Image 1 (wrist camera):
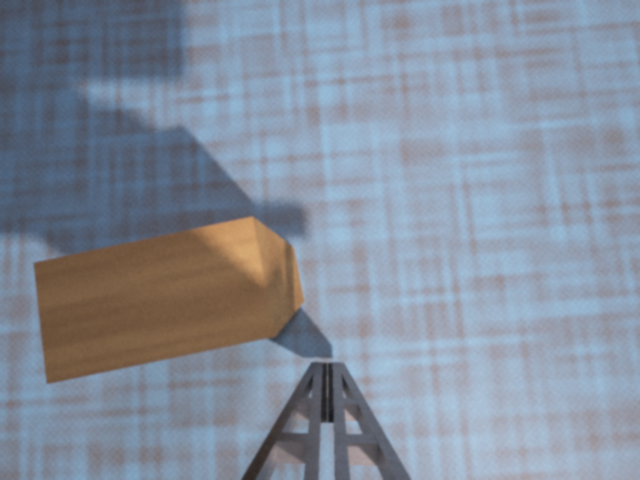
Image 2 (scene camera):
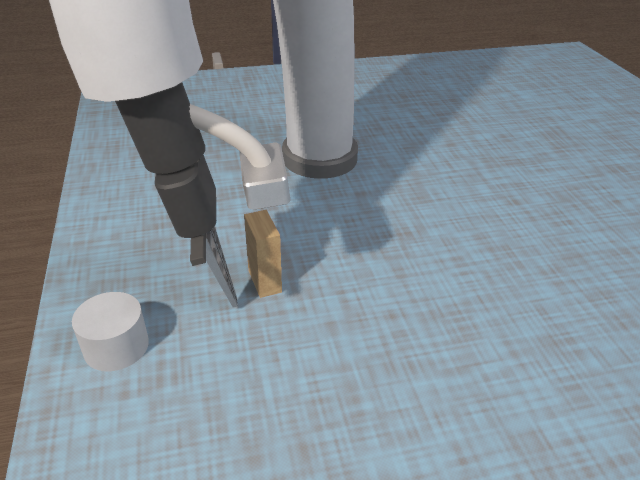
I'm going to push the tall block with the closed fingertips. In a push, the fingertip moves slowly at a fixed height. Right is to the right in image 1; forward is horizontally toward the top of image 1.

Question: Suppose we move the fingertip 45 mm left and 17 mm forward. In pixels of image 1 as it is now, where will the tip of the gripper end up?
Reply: (199, 317)

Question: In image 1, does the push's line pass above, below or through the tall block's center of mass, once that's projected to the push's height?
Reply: Below it

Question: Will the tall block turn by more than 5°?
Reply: Yes.
